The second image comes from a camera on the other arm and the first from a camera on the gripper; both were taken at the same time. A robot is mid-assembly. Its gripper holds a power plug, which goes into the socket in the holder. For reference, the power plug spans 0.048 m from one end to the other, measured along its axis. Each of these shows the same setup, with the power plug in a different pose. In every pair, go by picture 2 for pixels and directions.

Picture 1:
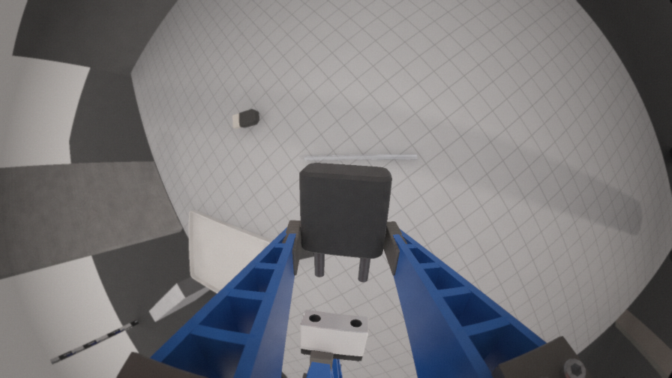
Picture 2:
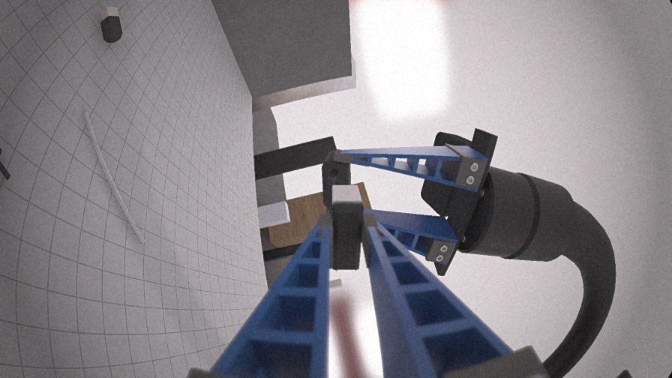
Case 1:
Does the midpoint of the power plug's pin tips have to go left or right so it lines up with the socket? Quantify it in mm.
right, 5.8 mm

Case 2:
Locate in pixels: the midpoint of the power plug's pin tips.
(331, 197)

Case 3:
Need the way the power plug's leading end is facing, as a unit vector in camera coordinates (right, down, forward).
[-0.13, 0.38, -0.92]

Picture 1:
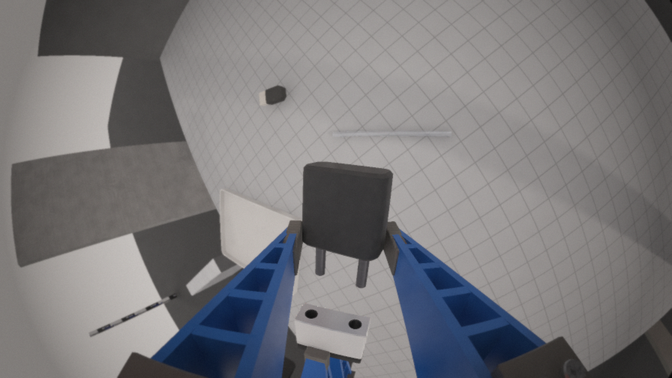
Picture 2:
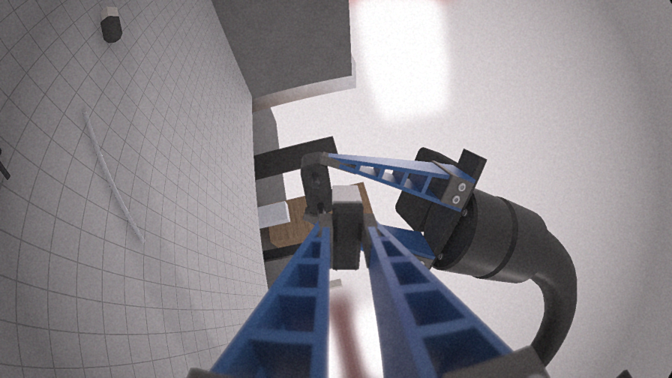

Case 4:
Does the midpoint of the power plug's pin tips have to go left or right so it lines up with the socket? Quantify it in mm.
right, 12.4 mm

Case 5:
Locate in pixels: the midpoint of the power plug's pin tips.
(319, 202)

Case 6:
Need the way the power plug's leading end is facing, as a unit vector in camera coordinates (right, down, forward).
[0.09, 0.36, -0.93]

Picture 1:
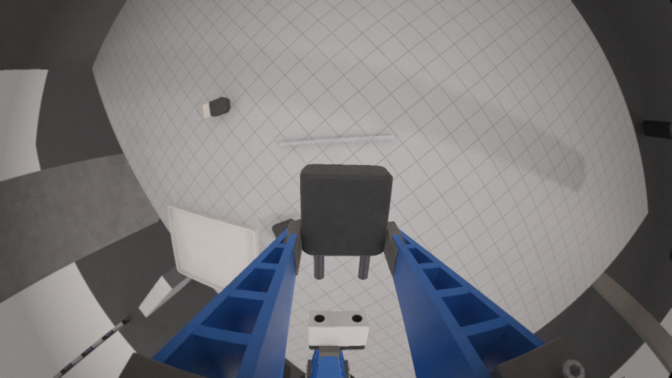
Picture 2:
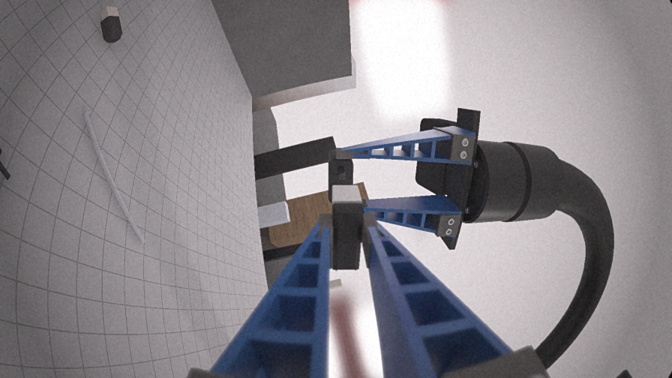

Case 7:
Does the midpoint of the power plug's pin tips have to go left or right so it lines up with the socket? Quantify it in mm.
0.0 mm

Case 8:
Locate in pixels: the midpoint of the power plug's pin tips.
(341, 192)

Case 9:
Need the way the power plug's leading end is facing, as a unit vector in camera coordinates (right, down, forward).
[0.00, 0.36, -0.93]

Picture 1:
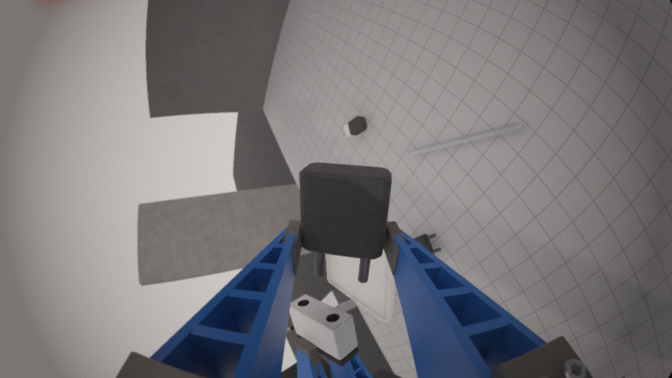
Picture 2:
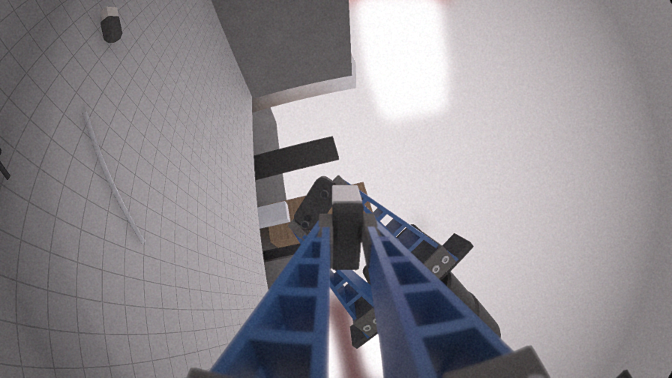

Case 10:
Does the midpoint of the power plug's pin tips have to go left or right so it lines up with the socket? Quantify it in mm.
right, 14.7 mm

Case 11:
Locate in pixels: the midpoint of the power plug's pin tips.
(314, 210)

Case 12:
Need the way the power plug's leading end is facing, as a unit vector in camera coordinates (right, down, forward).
[0.00, 0.08, -1.00]

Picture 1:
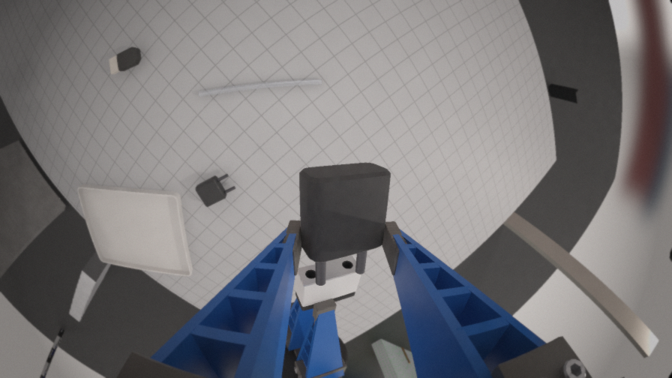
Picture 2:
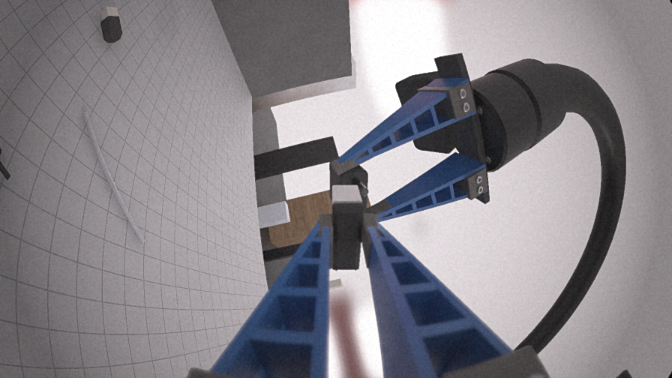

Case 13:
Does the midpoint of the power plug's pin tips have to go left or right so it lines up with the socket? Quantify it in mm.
left, 9.8 mm

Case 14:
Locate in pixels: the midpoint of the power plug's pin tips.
(363, 210)

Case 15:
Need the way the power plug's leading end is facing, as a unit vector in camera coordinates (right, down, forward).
[0.20, 0.36, -0.91]

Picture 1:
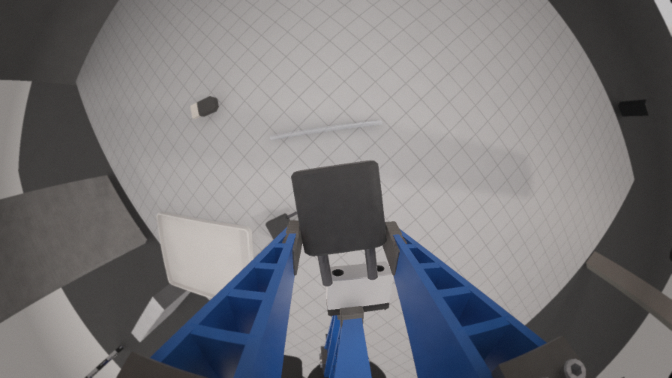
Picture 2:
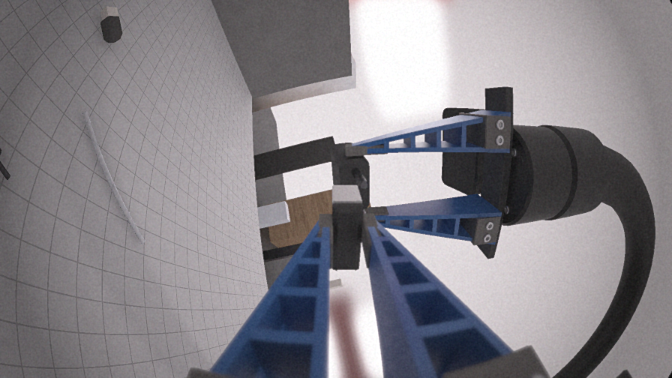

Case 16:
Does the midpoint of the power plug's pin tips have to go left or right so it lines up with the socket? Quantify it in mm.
left, 10.4 mm

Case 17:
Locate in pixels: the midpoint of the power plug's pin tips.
(364, 203)

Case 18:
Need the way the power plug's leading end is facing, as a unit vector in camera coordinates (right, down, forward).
[0.15, 0.45, -0.88]
